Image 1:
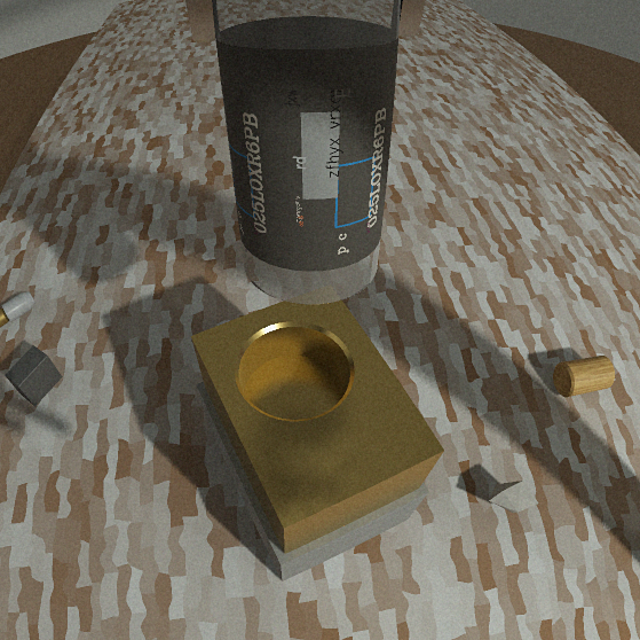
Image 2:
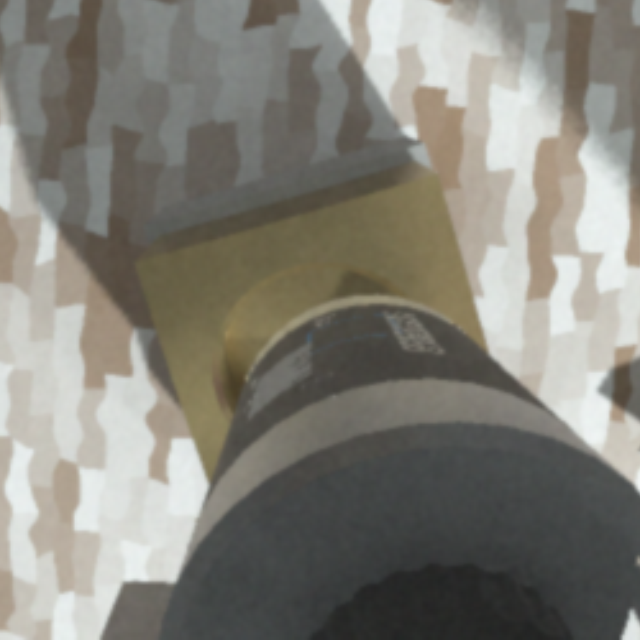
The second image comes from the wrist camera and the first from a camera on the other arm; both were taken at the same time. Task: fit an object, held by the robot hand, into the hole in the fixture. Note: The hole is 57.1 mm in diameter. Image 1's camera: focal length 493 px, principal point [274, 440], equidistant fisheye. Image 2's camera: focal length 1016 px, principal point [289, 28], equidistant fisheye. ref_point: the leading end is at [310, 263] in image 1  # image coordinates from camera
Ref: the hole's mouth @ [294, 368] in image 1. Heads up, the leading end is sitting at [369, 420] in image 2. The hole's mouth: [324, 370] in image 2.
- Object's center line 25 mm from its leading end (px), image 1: [310, 212]
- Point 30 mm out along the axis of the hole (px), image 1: [295, 331]
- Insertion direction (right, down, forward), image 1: [0.03, 0.43, 0.90]
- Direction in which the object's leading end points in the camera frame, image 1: [0.05, 0.52, 0.86]
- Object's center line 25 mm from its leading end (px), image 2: [376, 450]
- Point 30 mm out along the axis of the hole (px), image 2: [327, 403]
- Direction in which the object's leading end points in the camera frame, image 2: [0.02, 0.16, 0.99]
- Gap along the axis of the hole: 65 mm
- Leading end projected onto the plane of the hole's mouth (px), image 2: [352, 344]
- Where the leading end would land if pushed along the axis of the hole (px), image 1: [306, 354]
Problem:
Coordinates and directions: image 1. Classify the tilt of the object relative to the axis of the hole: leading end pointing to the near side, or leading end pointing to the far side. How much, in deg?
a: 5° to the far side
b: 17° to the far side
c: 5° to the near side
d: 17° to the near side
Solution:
c
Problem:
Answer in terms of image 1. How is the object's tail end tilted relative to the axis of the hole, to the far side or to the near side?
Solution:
Far side
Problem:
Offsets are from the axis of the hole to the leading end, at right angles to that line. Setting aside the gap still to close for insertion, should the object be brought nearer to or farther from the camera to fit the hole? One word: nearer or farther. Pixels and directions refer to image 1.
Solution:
nearer
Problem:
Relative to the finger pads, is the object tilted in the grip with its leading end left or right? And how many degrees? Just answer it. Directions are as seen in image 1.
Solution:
Right, 1°
